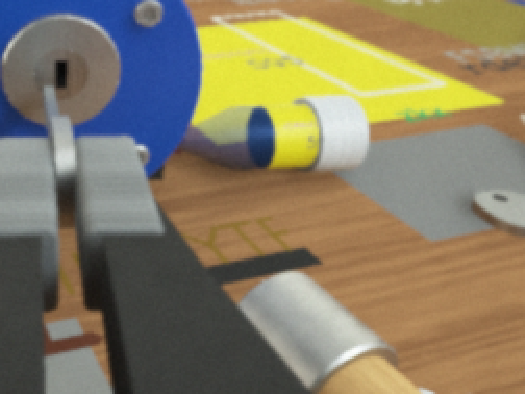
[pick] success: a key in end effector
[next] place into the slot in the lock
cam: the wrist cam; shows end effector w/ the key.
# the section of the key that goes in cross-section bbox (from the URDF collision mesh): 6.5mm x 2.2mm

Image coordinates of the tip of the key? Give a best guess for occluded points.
[47, 95]

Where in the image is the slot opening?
[61, 74]

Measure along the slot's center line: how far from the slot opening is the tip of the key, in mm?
2 mm

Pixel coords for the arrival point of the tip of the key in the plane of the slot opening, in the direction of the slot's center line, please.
[47, 91]

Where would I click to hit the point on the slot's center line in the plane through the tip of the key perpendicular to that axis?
[61, 78]

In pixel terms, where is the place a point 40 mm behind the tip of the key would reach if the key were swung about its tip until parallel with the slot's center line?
[62, 189]

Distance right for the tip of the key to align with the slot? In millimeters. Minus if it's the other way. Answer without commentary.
4

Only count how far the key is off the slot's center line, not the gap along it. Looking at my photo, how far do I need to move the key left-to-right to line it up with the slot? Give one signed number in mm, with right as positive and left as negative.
+4 mm

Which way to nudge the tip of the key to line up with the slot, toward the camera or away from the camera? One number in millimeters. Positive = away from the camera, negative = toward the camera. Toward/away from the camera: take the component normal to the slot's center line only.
-3

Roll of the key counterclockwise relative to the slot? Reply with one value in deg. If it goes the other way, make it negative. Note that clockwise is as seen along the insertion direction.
1

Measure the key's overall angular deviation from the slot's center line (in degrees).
1 degree
